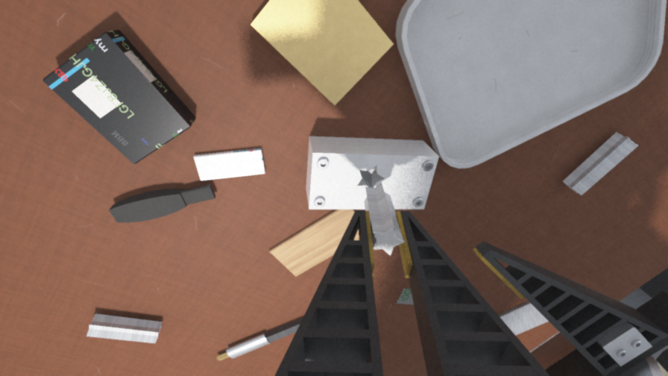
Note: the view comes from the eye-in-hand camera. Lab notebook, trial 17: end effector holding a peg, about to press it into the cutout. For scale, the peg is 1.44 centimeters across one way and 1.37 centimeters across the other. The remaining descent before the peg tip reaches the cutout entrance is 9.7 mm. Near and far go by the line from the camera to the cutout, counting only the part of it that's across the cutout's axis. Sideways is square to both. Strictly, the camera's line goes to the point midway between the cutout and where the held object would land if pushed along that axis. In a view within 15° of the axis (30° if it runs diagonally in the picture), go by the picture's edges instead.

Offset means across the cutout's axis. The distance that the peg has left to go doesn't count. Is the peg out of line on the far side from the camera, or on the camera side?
On the far side from the camera, 4.6 mm.

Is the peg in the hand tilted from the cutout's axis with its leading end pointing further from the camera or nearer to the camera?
further

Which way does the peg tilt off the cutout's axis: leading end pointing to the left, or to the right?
right

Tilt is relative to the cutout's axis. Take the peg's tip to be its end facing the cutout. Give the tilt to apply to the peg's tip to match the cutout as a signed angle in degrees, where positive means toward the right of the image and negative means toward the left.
-6°
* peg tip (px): (376, 194)
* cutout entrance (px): (370, 178)
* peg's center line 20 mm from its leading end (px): (380, 213)
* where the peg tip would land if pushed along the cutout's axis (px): (371, 185)
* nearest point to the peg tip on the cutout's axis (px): (374, 187)
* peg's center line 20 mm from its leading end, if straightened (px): (386, 216)
